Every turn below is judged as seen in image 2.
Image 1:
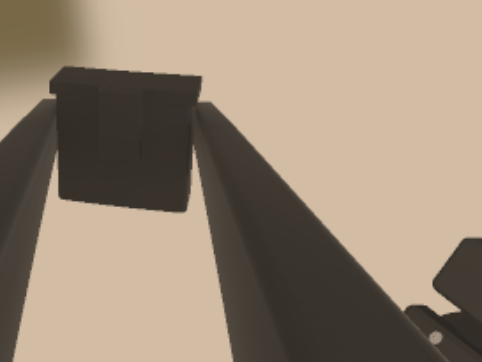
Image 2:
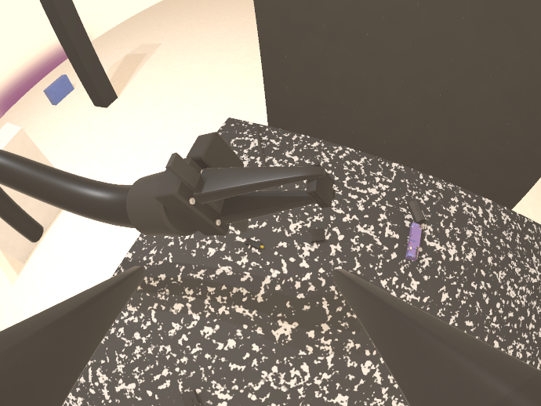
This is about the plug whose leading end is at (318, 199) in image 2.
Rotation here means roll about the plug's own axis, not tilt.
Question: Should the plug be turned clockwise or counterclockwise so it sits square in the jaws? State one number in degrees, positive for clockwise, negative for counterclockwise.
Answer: +11
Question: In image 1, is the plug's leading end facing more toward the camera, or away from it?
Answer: Away
